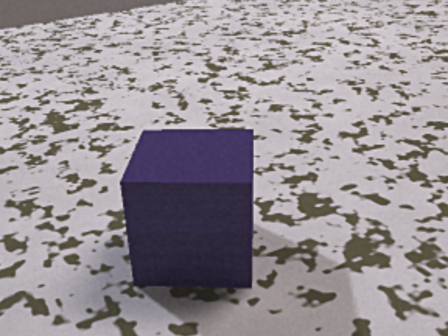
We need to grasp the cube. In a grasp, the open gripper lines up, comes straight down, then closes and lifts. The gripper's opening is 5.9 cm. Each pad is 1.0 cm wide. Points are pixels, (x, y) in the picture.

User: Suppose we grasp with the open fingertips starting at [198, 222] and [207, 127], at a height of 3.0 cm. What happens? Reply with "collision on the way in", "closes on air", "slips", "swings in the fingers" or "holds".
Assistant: holds
